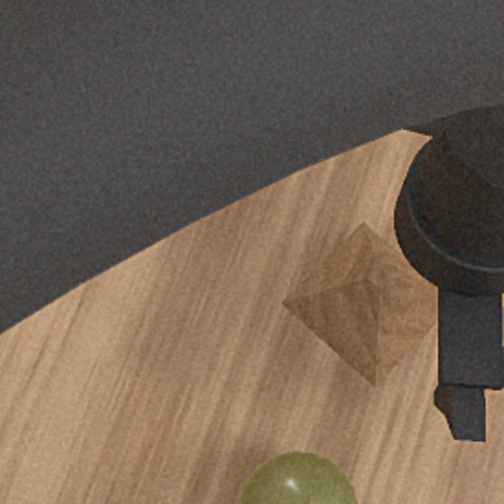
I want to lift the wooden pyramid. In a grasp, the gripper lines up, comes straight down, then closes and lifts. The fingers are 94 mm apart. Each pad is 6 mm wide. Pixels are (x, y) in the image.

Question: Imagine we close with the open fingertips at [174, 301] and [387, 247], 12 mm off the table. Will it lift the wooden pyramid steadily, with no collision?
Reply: No.
